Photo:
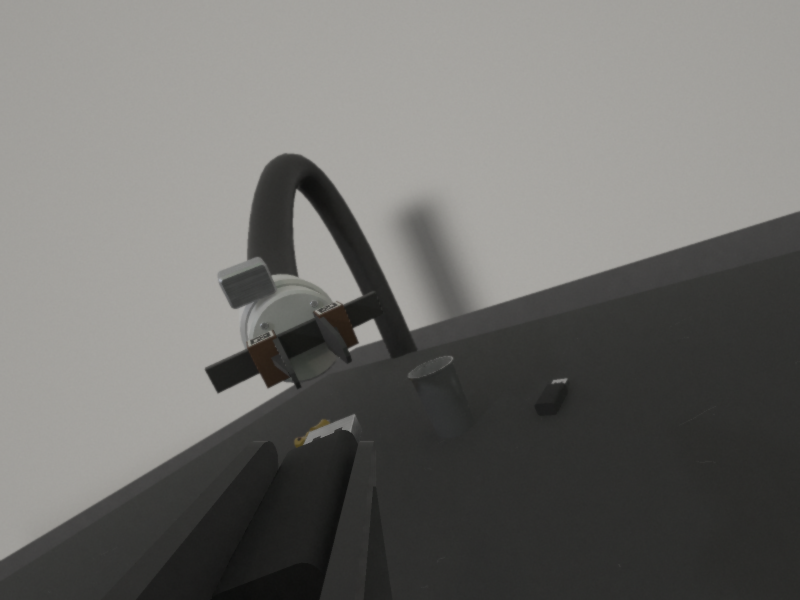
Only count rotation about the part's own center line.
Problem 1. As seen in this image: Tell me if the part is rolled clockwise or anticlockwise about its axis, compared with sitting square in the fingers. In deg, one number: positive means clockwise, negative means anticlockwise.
-23
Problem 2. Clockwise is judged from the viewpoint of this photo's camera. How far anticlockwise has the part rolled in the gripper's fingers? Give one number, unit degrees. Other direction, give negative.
23
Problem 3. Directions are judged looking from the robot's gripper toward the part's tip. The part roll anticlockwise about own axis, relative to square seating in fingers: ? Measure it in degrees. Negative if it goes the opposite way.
23
